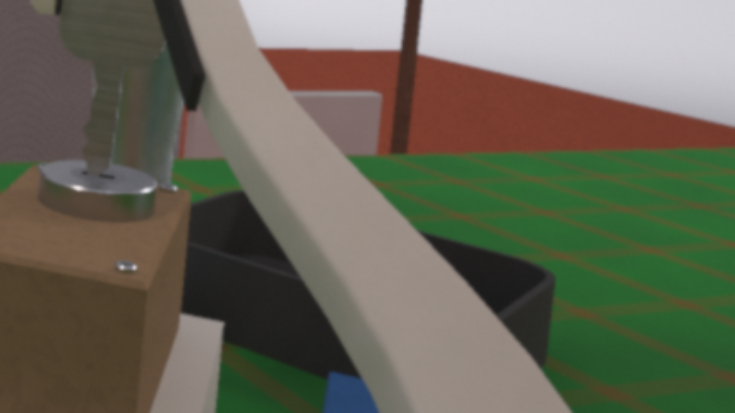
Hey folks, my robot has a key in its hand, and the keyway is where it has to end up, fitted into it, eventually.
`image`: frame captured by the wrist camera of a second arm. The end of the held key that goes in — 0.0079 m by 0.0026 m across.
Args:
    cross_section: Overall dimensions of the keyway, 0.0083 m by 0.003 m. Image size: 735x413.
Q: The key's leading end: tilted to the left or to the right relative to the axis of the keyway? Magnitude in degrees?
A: 3° left
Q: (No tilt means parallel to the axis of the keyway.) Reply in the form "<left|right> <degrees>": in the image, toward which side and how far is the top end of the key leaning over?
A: right 3
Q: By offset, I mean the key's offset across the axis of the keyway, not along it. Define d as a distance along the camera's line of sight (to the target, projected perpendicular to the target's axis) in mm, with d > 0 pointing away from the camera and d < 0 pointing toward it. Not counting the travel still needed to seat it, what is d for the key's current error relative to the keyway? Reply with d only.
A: -3.9
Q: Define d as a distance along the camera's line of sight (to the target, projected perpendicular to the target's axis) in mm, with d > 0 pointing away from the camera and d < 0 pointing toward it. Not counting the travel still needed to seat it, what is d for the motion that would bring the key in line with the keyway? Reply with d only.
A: 3.9
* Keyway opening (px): [98, 175]
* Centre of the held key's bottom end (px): [92, 175]
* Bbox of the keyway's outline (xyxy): [80, 171, 115, 179]
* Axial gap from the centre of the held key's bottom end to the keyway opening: 0.9 mm
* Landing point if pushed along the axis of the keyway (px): [92, 178]
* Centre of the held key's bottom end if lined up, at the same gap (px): [98, 171]
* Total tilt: 3°
